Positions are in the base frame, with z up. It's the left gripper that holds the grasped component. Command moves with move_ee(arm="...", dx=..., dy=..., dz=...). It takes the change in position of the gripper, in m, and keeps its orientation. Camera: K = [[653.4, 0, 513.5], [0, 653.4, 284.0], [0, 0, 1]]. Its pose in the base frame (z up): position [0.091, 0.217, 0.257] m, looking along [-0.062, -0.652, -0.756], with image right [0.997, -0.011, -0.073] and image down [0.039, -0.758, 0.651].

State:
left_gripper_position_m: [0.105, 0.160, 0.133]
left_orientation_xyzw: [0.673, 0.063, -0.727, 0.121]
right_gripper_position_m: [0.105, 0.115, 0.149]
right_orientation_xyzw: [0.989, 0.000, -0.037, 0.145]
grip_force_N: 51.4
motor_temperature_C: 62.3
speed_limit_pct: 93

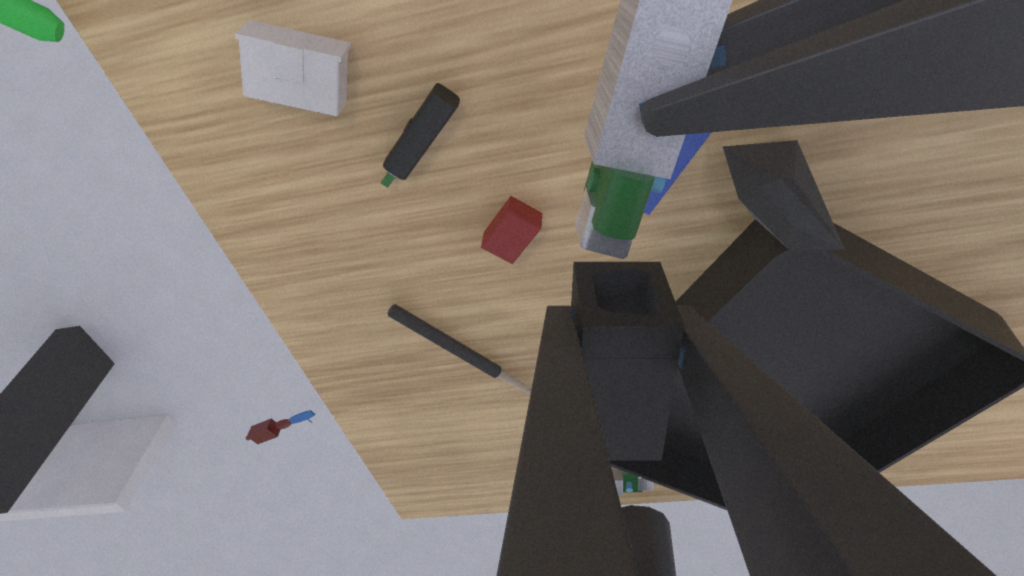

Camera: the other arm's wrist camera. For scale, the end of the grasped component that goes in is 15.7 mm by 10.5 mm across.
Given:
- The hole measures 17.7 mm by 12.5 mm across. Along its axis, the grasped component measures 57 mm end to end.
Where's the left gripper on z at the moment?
0.133 m
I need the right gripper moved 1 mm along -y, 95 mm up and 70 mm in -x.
move_ee(arm="right", dx=-0.070, dy=-0.001, dz=0.095)
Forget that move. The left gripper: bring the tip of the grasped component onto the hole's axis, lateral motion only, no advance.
move_ee(arm="left", dx=0.005, dy=0.002, dz=0.013)
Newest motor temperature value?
62.3 C
